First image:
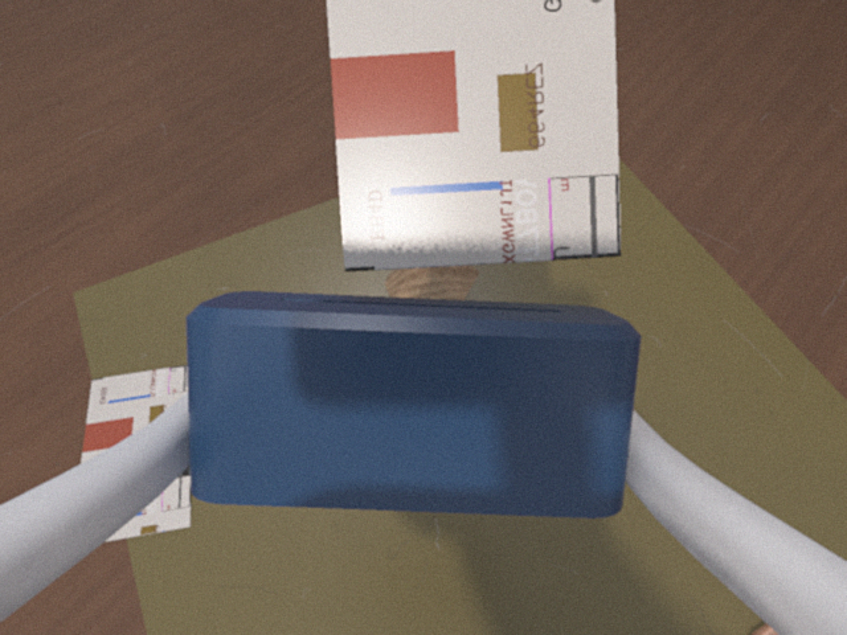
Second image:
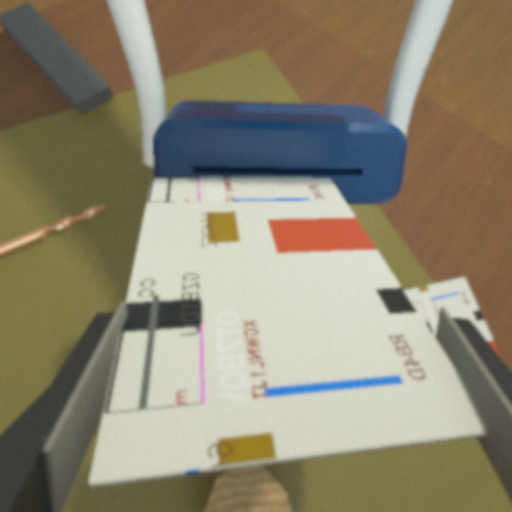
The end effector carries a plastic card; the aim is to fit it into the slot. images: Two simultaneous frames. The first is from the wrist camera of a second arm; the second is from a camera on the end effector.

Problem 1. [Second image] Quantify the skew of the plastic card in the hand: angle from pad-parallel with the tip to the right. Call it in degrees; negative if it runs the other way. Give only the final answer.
-8
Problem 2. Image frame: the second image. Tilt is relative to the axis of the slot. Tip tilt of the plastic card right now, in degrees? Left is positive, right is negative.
+5°
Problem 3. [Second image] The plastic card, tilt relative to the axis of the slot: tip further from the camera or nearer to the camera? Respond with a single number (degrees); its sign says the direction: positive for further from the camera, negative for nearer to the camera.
-6
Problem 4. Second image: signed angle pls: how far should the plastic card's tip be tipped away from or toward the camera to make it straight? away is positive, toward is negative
+6°
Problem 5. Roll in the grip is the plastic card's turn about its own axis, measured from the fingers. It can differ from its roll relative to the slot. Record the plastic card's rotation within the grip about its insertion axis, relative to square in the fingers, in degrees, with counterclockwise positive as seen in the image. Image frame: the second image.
-2°
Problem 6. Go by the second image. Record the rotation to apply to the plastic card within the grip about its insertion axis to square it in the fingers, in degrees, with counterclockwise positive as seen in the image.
+2°
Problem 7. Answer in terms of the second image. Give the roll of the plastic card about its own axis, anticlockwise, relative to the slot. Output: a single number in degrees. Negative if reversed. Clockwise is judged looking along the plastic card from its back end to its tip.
-1
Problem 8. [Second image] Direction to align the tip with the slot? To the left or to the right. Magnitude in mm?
right, 11.3 mm
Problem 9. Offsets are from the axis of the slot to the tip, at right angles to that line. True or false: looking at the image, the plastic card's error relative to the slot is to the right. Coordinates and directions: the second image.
False
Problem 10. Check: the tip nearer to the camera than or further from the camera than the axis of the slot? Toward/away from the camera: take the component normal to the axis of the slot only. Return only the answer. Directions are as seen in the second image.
nearer
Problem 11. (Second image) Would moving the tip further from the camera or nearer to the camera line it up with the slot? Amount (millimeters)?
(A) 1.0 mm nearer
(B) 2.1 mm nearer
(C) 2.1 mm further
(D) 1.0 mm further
C
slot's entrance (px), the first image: [421, 305]
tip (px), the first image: [482, 264]
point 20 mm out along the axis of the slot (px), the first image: [426, 203]
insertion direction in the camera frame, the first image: [-0.04, 0.98, 0.17]
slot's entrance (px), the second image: [279, 171]
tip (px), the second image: [244, 178]
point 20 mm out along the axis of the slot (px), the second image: [284, 193]
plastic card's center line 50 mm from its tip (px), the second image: [268, 282]
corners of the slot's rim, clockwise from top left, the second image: [192, 165], [362, 168], [362, 175], [193, 173]
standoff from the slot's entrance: 8.7 mm
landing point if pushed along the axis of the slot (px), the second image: [244, 169]
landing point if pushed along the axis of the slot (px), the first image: [479, 308]
